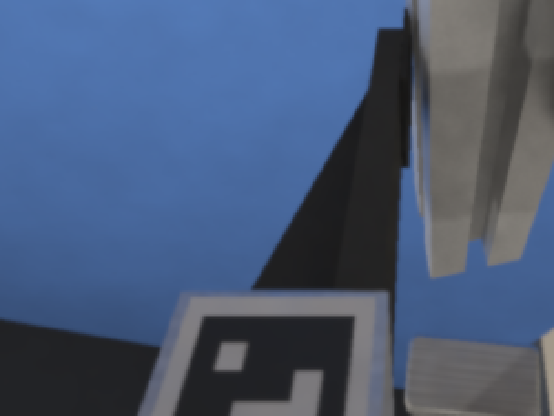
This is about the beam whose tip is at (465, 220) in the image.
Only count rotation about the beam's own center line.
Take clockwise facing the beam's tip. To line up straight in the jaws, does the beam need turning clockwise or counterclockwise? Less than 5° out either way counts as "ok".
counterclockwise
